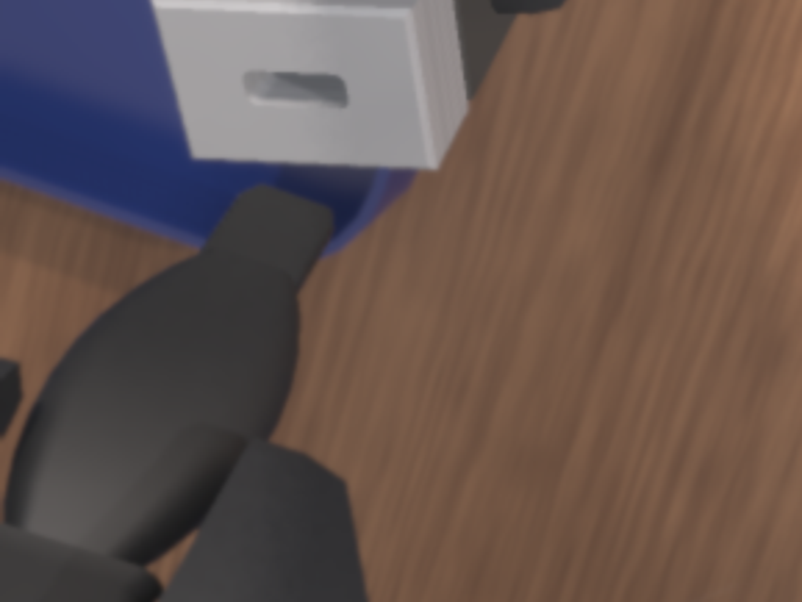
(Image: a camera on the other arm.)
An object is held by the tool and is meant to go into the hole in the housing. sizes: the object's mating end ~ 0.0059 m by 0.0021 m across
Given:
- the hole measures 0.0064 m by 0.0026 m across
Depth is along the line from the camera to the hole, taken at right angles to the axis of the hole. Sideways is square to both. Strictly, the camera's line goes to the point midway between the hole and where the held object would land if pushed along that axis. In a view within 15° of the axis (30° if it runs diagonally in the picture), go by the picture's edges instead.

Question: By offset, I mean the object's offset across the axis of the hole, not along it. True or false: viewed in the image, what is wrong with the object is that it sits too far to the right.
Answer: True
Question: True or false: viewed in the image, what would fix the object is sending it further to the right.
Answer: False
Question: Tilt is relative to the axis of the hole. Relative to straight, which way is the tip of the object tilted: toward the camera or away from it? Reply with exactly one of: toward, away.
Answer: toward
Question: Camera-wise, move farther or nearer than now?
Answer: Nearer
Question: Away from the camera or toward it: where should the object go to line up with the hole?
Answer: Toward it
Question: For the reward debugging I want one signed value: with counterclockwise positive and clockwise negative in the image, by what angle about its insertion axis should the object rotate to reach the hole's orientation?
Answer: 23°
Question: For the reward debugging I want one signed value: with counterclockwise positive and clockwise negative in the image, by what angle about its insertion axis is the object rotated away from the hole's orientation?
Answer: -23°
